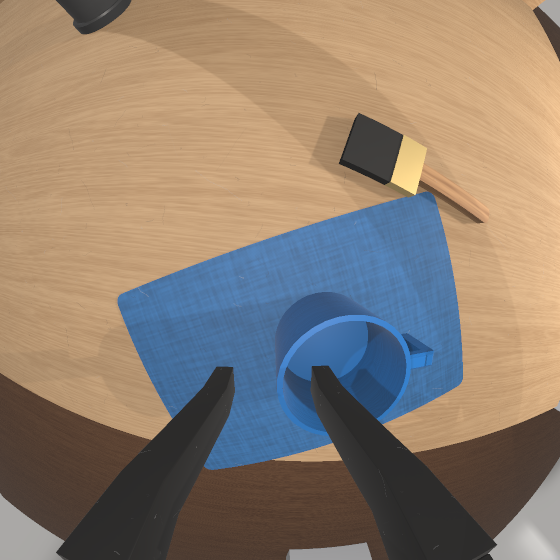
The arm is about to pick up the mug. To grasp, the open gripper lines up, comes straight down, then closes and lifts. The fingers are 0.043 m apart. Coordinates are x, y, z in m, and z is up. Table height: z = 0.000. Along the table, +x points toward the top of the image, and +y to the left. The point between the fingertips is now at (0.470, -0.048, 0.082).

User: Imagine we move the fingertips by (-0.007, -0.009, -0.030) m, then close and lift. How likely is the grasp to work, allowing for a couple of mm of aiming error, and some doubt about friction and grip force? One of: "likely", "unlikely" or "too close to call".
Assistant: likely
